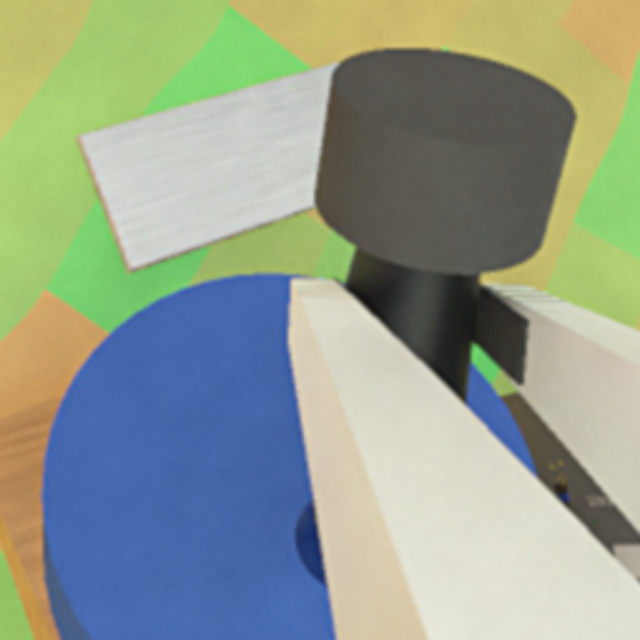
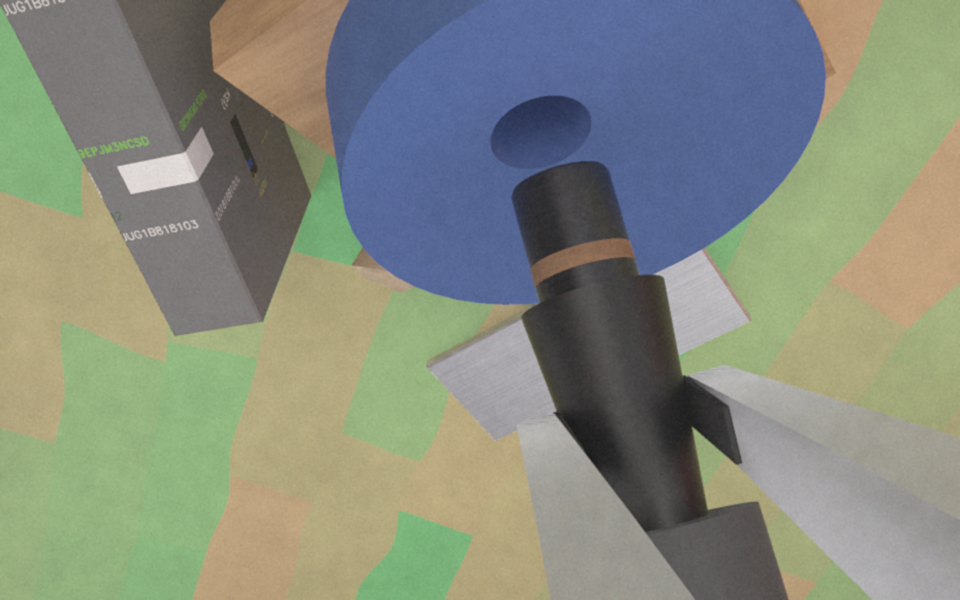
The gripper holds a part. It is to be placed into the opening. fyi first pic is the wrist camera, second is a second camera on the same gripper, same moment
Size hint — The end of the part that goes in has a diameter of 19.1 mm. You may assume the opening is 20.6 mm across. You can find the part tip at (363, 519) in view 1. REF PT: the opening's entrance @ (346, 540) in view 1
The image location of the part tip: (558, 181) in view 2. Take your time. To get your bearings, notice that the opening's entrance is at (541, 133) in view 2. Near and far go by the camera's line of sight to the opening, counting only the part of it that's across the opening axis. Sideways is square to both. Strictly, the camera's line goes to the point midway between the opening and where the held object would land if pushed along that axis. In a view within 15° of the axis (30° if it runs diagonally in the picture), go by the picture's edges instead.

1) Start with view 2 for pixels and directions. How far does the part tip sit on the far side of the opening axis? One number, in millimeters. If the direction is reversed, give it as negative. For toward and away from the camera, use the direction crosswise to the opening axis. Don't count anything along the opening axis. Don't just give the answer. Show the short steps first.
View 2: tip at (558, 181), opening at (541, 133)
View 1: tip at (363, 519), opening at (346, 540)
Let g be the gap along the axis, d the offset away from view 2's camera, and s the offset to the right in view 2
s ≈ 0.5 mm
In view 2 it looks 9.5 mm out along the axis: 0.75 g + 0.66 d = 9.5
In view 1 it looks 1.0 mm across the axis (right is positive): -0.64 d - 0.77 s = 1.0
Solving: g = 14.6 mm, d = -2.2 mm
Final answer: -2.2
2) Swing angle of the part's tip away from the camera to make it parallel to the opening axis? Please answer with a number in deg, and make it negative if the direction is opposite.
20
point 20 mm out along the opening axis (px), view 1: (370, 495)
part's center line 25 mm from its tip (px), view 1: (385, 413)
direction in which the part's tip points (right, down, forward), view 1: [-0.10, 0.88, 0.46]
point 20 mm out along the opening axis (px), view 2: (565, 211)
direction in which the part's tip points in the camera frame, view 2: [-0.24, -0.95, 0.21]
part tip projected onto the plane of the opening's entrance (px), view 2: (541, 126)
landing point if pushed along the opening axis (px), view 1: (347, 551)
